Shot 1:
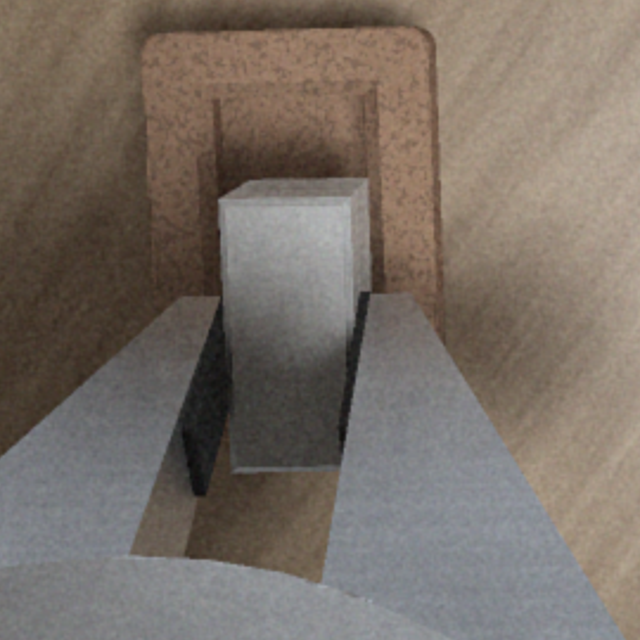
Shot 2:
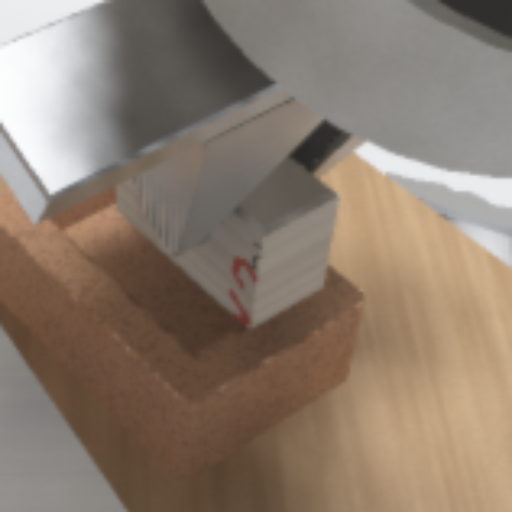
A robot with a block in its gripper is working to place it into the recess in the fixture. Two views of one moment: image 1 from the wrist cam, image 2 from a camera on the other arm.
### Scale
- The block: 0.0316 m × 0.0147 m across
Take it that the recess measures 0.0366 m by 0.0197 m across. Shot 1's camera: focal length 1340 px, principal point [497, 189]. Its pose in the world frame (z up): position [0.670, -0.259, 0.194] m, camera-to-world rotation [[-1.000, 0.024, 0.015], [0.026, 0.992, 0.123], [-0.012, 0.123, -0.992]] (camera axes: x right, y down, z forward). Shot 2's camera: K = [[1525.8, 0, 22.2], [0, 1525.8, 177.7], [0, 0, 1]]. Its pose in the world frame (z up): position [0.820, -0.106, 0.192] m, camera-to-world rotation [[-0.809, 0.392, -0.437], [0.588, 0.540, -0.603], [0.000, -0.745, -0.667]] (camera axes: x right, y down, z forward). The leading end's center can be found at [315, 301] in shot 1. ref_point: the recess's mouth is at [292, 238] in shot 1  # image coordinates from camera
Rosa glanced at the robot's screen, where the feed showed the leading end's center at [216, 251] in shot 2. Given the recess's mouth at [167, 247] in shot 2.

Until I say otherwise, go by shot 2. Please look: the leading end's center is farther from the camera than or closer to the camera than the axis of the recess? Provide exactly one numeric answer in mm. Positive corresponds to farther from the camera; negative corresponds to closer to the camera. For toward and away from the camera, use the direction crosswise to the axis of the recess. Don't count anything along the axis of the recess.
-3
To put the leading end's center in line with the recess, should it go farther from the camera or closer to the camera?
Farther
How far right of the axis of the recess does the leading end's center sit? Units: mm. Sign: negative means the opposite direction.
8
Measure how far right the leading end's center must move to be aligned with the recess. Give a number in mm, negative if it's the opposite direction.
-8
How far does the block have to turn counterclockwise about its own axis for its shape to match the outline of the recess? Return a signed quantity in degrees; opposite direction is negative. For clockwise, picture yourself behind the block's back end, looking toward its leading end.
0
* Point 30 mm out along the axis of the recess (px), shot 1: [246, 283]
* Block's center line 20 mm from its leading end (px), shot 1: [289, 337]
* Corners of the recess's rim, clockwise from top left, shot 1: [208, 99], [362, 95], [373, 374], [223, 378]
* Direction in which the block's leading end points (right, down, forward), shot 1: [0.01, -0.12, 0.99]
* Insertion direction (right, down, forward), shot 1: [0.01, -0.12, 0.99]
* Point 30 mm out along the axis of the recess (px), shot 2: [180, 100]
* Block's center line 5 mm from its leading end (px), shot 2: [218, 228]
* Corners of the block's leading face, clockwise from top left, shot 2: [123, 214], [185, 182], [313, 290], [249, 327]
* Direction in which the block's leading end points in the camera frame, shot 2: [0.00, 0.74, 0.67]
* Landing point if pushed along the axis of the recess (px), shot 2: [214, 267]
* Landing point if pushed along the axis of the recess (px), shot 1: [318, 295]
